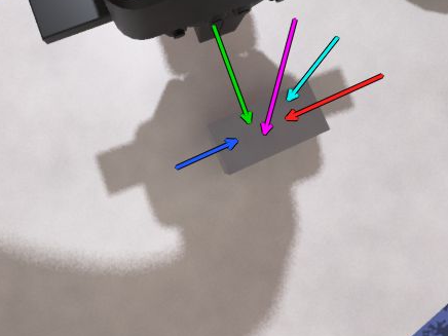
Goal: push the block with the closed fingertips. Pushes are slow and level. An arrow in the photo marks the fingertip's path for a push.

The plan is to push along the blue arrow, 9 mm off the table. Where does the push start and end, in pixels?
From [177, 167] to [235, 141]

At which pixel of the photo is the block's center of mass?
[264, 128]

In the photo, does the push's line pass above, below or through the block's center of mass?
Through it

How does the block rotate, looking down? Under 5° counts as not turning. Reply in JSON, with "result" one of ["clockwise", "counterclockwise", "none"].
{"result": "none"}
